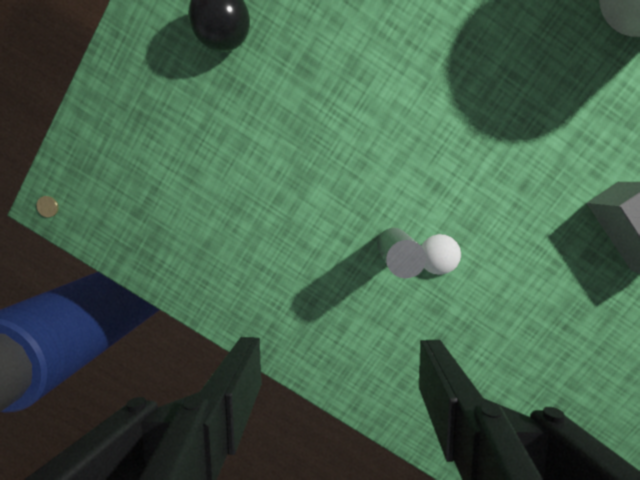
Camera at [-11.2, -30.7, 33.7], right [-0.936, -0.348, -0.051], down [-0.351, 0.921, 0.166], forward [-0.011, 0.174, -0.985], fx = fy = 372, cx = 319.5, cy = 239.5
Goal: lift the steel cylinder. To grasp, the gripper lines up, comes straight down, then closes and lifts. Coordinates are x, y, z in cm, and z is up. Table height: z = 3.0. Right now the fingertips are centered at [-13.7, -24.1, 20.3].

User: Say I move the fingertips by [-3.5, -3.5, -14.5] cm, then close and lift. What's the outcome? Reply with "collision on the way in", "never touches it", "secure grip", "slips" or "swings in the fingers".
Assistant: secure grip
